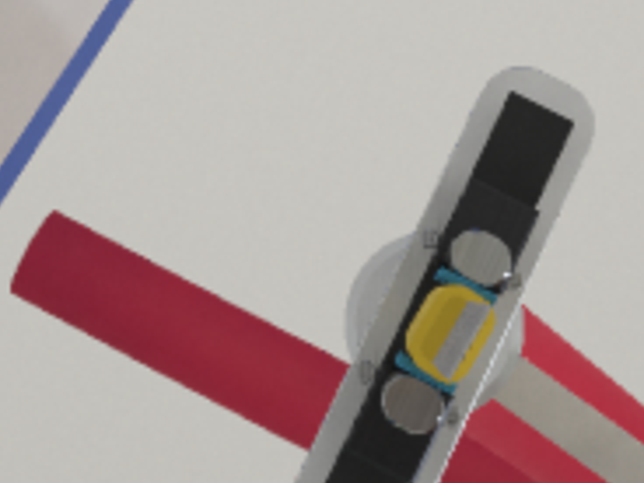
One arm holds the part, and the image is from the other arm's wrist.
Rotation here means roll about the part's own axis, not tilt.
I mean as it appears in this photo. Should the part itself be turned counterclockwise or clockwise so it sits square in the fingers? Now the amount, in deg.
6° counterclockwise
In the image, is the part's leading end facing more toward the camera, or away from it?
Toward
